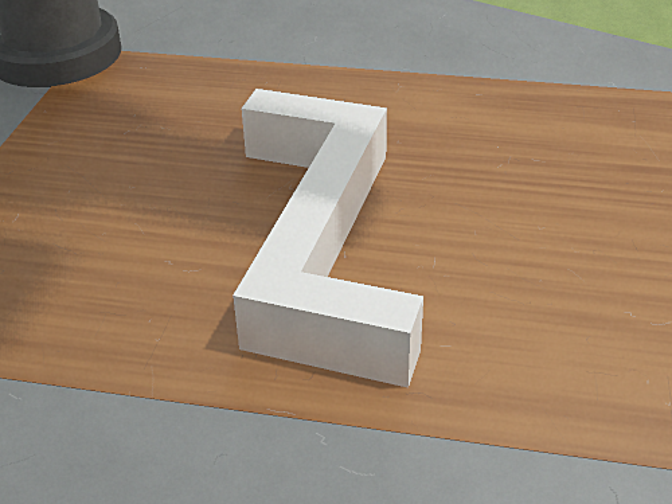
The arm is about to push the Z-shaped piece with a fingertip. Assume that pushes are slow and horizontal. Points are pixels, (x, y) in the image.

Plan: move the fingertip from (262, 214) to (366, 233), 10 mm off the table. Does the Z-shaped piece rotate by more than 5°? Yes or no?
No
